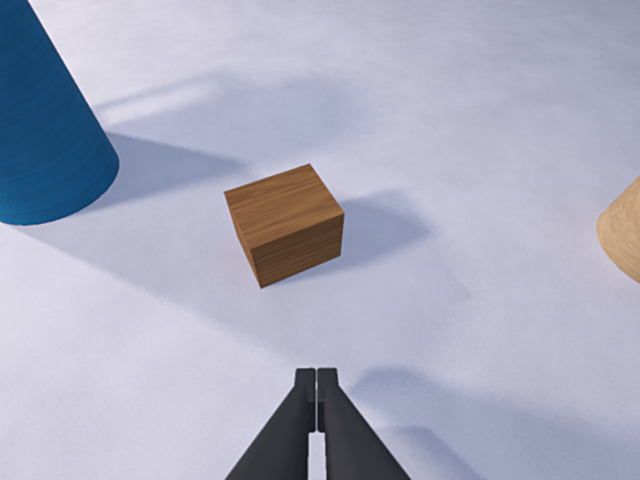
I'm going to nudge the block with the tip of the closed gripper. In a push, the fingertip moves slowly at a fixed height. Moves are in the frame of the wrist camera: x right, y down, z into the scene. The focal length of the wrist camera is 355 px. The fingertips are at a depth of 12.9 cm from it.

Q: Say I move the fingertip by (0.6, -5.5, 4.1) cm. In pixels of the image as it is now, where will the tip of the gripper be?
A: (329, 232)

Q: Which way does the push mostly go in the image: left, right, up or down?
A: up

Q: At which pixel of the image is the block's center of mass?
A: (285, 225)

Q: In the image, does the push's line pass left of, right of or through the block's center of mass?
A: Right of it

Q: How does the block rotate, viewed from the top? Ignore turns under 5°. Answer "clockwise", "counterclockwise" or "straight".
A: counterclockwise

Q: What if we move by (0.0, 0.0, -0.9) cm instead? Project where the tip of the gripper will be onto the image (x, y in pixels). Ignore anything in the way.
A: (316, 392)

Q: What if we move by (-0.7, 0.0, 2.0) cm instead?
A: (301, 363)

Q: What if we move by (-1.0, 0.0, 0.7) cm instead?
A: (290, 374)
